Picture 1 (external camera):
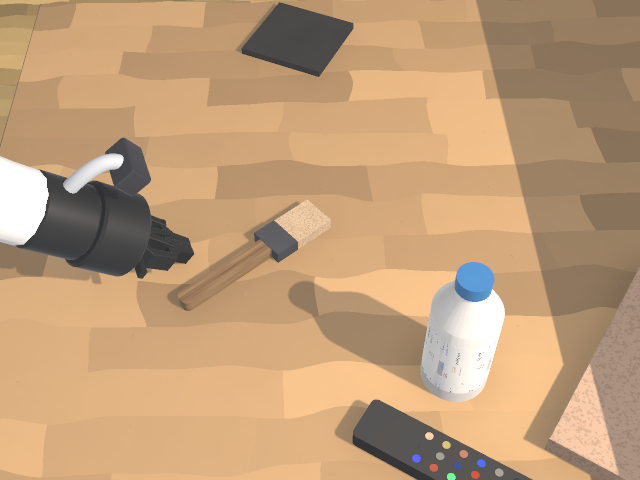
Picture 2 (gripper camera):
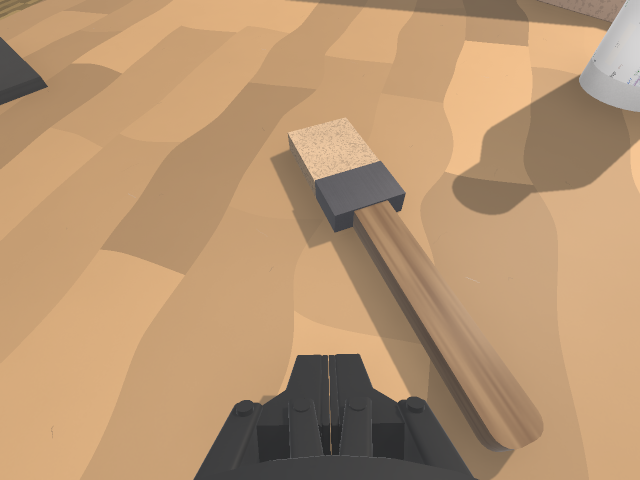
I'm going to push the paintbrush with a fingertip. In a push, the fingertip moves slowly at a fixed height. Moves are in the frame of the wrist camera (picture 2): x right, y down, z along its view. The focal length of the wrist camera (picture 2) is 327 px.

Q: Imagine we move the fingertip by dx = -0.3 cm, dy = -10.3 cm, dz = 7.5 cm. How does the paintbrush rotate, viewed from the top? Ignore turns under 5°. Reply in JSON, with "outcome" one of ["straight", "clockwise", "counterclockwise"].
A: {"outcome": "clockwise"}
